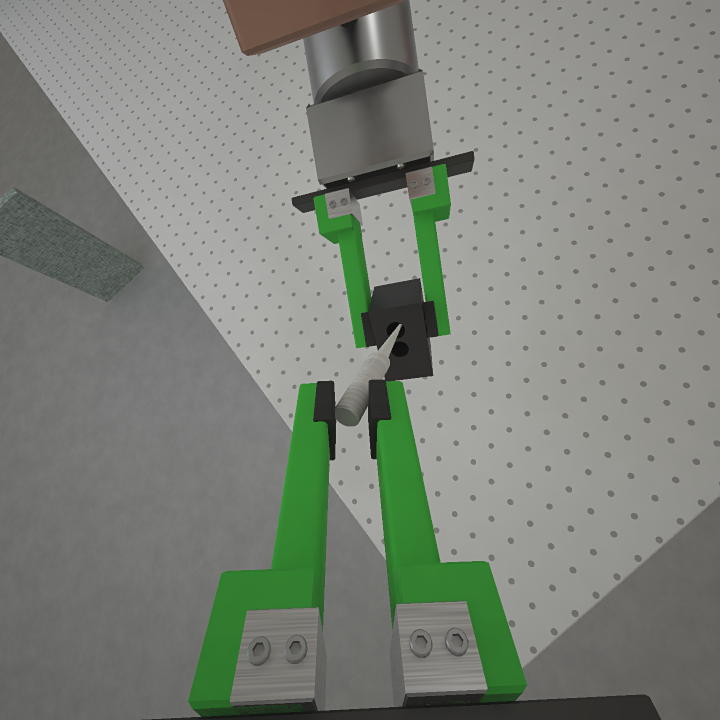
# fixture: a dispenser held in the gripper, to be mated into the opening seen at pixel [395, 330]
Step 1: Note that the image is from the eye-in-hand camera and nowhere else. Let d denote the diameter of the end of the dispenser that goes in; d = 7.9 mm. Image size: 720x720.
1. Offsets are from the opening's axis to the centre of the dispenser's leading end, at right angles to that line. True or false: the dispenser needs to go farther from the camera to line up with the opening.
True

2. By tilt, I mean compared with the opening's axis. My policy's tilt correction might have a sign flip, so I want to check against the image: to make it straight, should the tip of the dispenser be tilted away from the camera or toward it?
The tip should be tilted away from the camera.

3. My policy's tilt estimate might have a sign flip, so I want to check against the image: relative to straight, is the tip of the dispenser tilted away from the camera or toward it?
The tip is tilted toward the camera.

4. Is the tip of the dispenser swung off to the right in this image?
Yes.

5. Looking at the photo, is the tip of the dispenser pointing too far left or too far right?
It's pointing too far right.

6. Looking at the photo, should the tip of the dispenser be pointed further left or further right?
It should be pointed further left.

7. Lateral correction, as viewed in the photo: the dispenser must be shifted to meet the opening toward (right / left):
Left
